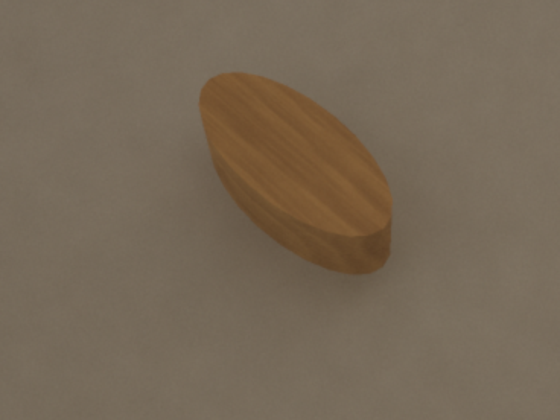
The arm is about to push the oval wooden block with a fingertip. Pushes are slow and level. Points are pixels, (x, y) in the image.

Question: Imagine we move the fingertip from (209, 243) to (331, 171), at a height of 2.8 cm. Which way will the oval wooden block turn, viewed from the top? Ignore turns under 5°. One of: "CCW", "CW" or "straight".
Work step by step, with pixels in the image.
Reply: In the image, it goes mostly right.
The center of mass is at (295, 171). Projected to the push's height, it's at (293, 159).
The push's line passes below the center of mass.
Pushing right, below the center of mass, turns it counterclockwise.
Answer: CCW
